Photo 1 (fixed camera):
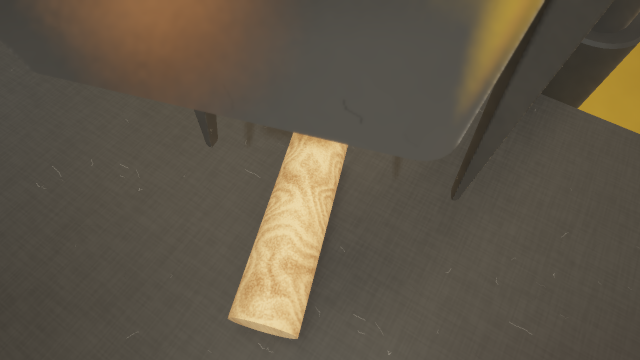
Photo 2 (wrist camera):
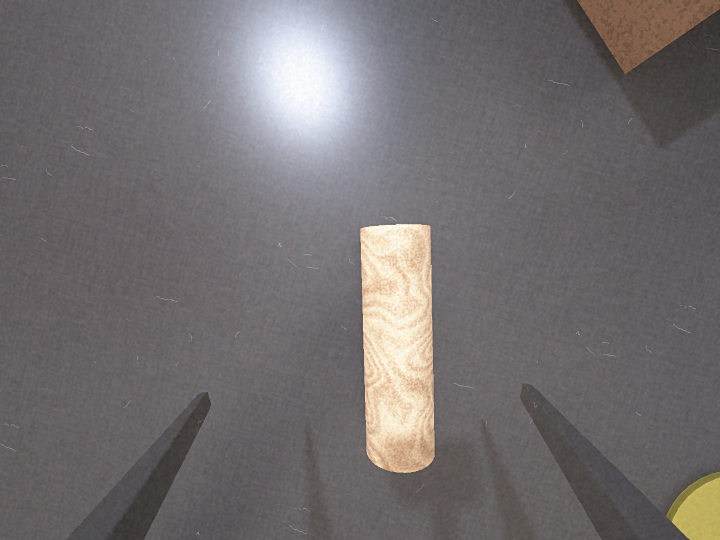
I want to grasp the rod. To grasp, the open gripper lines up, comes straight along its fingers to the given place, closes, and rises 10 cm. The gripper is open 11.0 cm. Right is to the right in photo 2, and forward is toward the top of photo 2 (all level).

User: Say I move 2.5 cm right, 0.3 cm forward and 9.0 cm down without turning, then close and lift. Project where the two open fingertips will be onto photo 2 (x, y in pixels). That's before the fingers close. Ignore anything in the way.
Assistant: (315, 329) and (488, 324)

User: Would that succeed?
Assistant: Yes.
